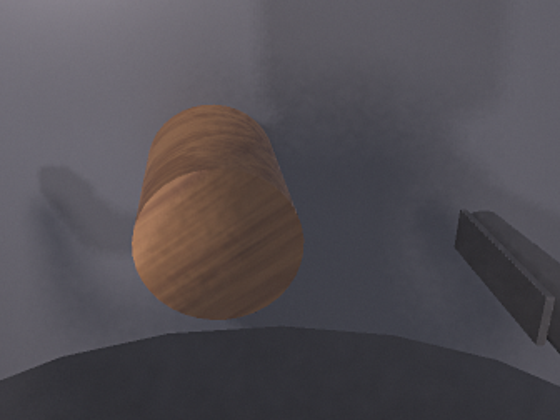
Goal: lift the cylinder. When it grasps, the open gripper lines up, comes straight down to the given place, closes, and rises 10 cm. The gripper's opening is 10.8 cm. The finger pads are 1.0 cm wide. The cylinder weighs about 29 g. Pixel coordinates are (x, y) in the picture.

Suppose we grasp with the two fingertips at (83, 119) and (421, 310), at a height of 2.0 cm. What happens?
It's held firmly, and lifts cleanly.
